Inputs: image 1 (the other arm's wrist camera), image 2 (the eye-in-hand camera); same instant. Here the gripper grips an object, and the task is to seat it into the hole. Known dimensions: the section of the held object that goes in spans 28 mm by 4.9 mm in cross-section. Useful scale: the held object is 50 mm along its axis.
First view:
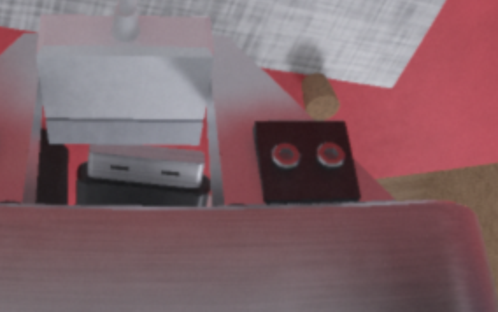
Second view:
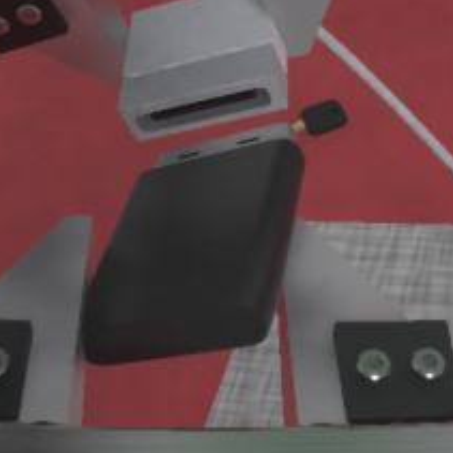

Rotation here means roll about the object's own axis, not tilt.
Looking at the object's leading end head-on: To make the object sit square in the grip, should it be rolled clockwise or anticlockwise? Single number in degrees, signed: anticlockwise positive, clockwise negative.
+25
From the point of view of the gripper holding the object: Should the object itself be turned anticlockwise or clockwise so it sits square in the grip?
clockwise
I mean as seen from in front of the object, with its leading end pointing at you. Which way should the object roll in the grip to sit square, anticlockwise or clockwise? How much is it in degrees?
25° anticlockwise
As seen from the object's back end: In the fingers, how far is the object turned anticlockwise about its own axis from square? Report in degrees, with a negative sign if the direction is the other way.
+25
